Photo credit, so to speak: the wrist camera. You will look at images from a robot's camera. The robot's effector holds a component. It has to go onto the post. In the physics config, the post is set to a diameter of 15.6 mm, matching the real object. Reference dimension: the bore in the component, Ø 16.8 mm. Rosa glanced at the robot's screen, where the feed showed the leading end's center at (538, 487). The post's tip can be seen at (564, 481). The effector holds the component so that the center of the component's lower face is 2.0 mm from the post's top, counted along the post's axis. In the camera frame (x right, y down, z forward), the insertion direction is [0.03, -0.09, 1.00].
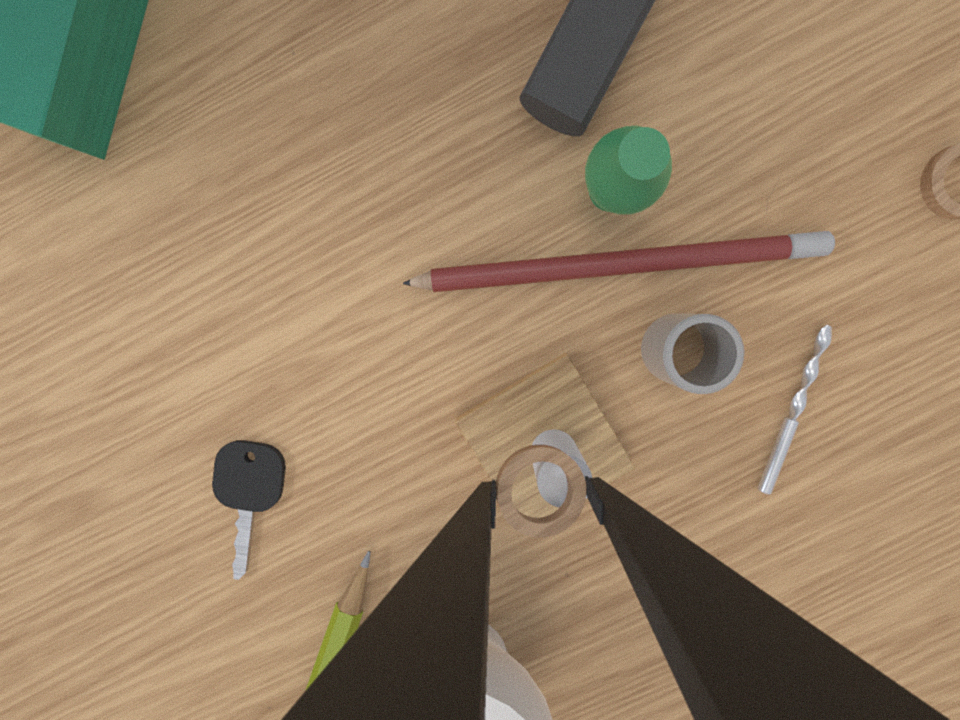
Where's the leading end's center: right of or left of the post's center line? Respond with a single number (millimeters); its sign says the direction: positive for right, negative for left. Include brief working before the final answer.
Leading end at (538, 487), post at (564, 481)
Gap along the axis ≈ 2.0 mm
Pushed straight on, it lands at (537, 485)
Its miss has a component of 27.2 px left
Scale that way ≈ 3.54 px/mm
Offset = 27.2 / 3.54 = 7.7 mm
=> -7.7

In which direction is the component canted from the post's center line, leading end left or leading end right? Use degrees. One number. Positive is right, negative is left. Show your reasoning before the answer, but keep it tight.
Leading end at (538, 487)
10 mm back along its center line: (546, 497)
If it were straight, that would be at (540, 499)
The difference has a component of 5.8 px right
At about 3.82 px/mm, that's 5.8 / 3.82 = 1.5 mm
Its rear end leans asin(1.5 / 10) = 9° that way, so its leading end points left
=> -9

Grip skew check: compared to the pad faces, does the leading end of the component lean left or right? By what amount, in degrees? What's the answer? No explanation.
left, 8°
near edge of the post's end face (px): (557, 455)
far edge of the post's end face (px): (572, 507)
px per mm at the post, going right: 3.6
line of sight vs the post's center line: 19°
